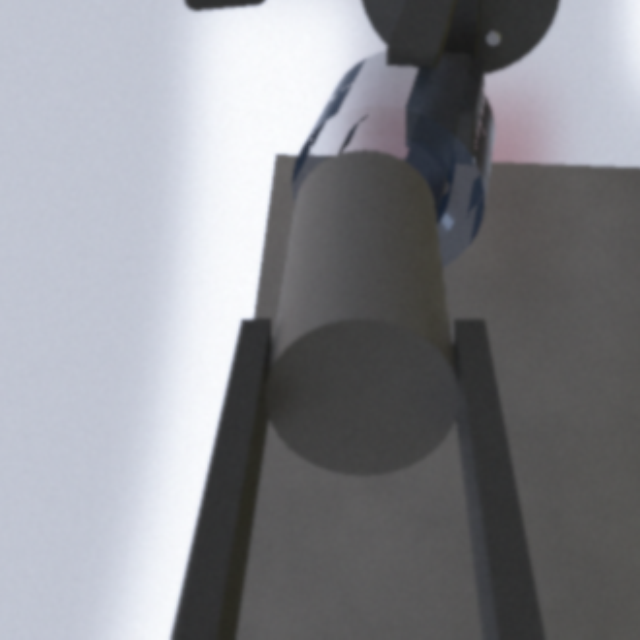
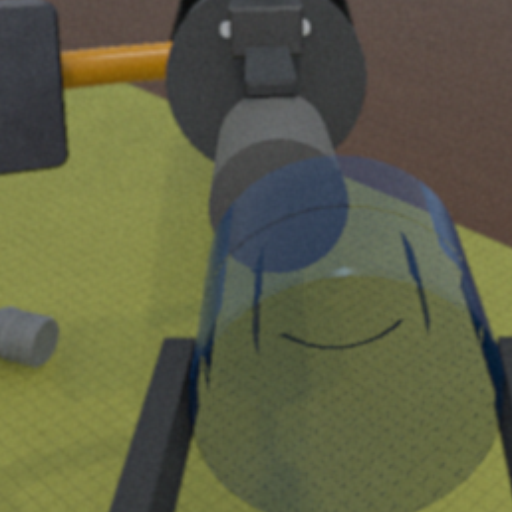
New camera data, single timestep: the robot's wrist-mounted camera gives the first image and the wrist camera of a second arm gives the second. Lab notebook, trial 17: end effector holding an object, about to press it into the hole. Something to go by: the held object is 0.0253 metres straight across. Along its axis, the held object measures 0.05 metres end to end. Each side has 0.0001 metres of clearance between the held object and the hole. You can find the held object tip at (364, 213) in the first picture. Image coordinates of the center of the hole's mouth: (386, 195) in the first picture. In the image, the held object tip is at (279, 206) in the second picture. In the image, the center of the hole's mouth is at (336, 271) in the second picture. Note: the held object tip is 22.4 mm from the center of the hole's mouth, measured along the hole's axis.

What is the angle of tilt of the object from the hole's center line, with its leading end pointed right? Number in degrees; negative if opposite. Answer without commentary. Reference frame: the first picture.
-10

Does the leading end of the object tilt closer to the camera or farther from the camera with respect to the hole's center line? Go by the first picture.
Farther

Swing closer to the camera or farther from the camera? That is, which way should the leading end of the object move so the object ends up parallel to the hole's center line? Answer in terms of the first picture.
Closer

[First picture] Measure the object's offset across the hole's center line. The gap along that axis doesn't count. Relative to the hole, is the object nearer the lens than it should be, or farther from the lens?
Nearer
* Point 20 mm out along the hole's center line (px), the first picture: (368, 248)
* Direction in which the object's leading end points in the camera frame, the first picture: [0.02, -0.36, 0.93]
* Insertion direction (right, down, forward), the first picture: [0.20, -0.39, 0.90]
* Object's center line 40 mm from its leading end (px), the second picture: (274, 153)
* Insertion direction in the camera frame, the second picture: [0.07, 0.35, -0.93]
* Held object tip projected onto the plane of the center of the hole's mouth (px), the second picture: (278, 273)
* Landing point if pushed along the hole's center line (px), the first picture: (386, 156)
